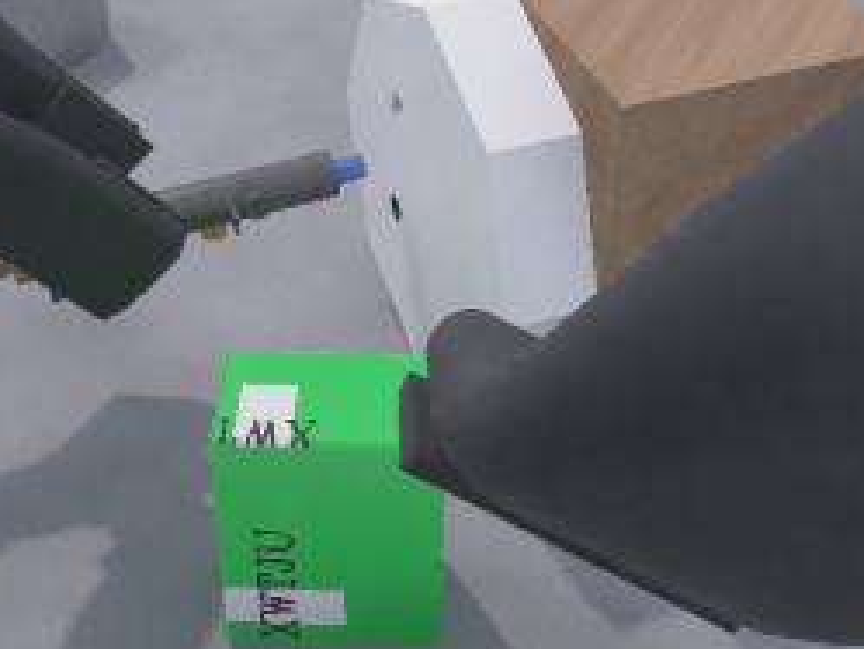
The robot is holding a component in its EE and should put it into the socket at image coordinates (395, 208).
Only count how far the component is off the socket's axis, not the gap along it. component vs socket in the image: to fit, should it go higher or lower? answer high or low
low

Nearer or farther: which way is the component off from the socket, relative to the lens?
Nearer
